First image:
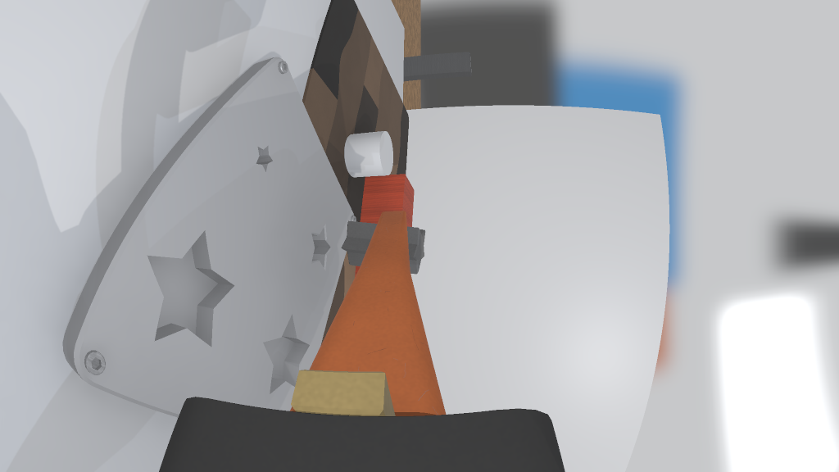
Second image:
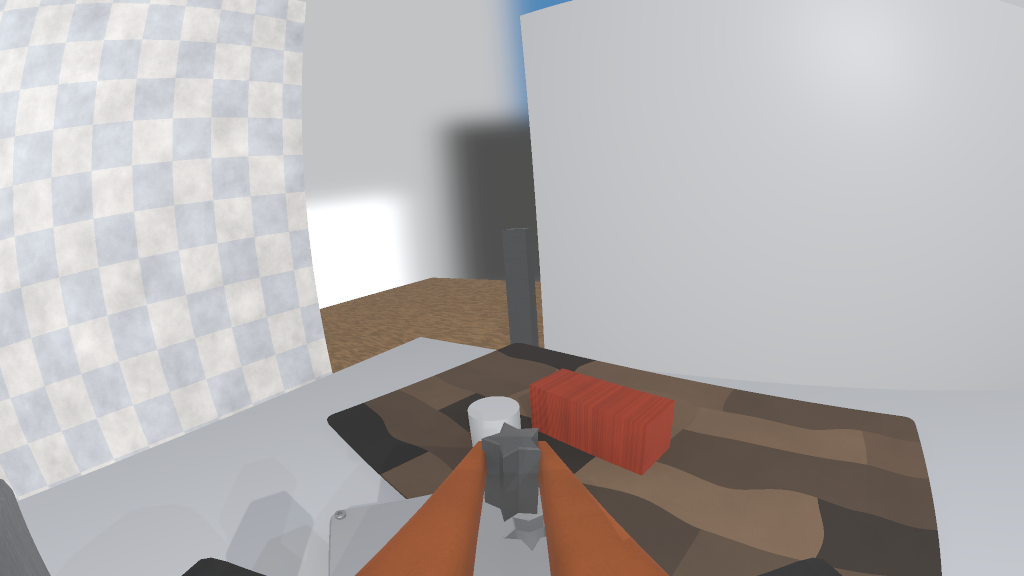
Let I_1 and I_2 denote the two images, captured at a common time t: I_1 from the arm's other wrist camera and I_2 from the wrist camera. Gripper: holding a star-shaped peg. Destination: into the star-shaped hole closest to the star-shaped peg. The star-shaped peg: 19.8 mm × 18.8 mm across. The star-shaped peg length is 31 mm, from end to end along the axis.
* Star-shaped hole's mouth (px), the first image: [321, 247]
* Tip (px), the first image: [351, 241]
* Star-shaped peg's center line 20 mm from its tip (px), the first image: [394, 246]
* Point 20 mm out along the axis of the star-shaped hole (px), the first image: [360, 248]
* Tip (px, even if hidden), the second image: [513, 503]
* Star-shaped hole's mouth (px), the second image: [529, 529]
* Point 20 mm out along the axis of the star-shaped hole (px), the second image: [527, 493]
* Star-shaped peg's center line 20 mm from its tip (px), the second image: [513, 464]
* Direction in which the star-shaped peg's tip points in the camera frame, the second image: [0.00, 0.97, 0.26]
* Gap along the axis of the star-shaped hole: 17.5 mm
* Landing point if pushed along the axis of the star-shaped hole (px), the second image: [516, 534]
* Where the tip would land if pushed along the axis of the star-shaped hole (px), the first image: [316, 240]

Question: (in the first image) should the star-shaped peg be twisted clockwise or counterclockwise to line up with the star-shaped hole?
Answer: counterclockwise

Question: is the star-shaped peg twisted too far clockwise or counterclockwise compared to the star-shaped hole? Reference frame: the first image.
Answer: clockwise

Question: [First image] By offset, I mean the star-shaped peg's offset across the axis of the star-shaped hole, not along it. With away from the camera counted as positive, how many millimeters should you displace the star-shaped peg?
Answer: 4.9 mm

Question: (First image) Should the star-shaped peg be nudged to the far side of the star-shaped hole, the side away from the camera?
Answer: Yes

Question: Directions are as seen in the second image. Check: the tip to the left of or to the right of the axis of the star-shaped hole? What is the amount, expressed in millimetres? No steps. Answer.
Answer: 5.4 mm left

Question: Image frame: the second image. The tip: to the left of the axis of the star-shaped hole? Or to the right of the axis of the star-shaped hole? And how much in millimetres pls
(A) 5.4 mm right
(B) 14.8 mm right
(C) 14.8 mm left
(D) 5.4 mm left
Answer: D
